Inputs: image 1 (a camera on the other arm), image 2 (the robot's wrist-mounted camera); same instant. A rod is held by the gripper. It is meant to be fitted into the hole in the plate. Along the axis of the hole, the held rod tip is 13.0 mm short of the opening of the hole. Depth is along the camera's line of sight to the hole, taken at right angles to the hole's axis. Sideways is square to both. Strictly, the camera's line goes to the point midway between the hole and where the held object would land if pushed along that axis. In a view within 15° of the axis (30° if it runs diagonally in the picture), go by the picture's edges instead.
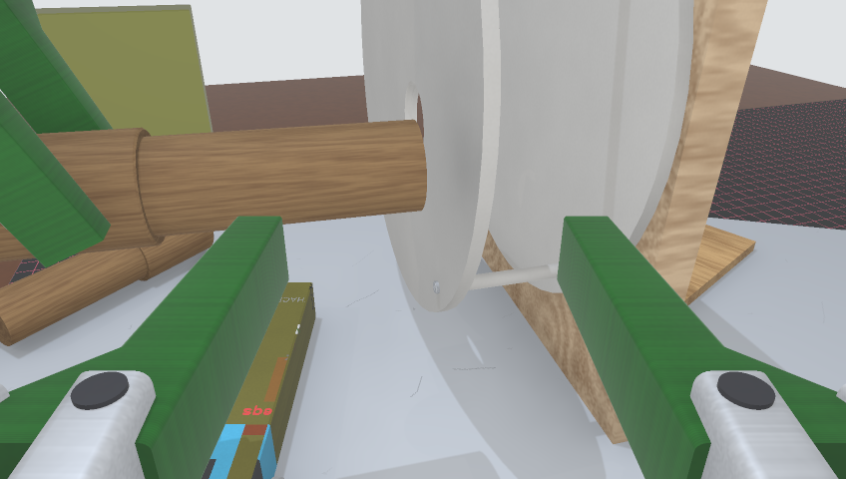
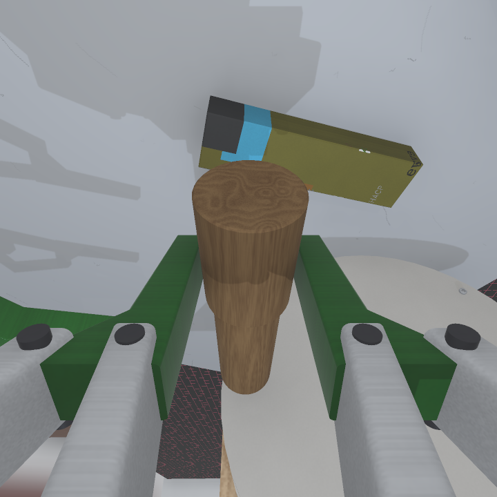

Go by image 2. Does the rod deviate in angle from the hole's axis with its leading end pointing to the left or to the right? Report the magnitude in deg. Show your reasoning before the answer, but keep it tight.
Leading end at (245, 368)
50 mm back along its center line: (247, 310)
If it were straight, that would be at (244, 310)
The difference has a component of 2.3 px to the right
At about 2.8 px/mm, that's 2.3 / 2.8 = 0.8 mm
Its tail end leans asin(0.8 / 50) = 1° that way, so its leading end points to the left
So: 1 degree left

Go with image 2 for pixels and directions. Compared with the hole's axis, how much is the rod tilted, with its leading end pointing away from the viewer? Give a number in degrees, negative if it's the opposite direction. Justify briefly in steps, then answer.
If it were straight, the rod would be seen about 22° from end-on
It's seen about 22° from end-on
Its tail end leans 22 - 22 = 0°
So: 0

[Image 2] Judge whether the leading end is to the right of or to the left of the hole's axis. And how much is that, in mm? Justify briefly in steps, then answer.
Leading end at (245, 368), hole at (355, 367)
Gap along the axis ≈ 13.0 mm
Pushed straight in, it lands at (245, 379)
Its miss has a component of 101.8 px to the left
Scale that way ≈ 2.08 px/mm
Offset = 101.8 / 2.08 = 48.9 mm
So: 48.9 mm left

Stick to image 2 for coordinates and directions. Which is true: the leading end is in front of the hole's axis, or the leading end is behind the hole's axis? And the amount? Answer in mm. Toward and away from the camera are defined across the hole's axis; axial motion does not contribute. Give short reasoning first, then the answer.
Image 2: leading end at (245, 368), hole at (355, 367)
Image 1: leading end at (416, 165), hole at (413, 121)
Let g be the gap along the axis, d the offset away from image 2's camera, and s the offset to the right in image 2
s ≈ -48.9 mm
In image 2 it looks -28.9 mm out along the axis: 0.47 g + 0.85 d + 0.25 s = -28.9
In image 1 it looks 0.2 mm out along the axis: 0.97 g + 0.15 d + 0.18 s = 0.2
Solving: g = 13.5 mm, d = -27.1 mm
So: 27.1 mm in front

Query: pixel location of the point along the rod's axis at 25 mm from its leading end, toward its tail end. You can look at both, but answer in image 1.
(316, 173)

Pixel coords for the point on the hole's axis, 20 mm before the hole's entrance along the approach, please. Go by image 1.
(356, 125)

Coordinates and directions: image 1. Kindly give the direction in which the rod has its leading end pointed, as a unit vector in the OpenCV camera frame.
[0.97, -0.11, 0.21]

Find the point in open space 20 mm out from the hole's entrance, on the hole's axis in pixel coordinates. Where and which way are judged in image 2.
(366, 349)

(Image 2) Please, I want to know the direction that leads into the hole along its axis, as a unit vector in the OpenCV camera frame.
[0.00, 0.68, 0.73]

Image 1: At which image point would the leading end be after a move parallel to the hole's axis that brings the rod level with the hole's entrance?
(465, 161)

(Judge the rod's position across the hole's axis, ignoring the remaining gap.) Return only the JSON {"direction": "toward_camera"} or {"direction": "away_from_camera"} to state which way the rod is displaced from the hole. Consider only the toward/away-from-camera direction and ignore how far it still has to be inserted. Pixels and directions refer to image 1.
{"direction": "toward_camera"}

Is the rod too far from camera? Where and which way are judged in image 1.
No
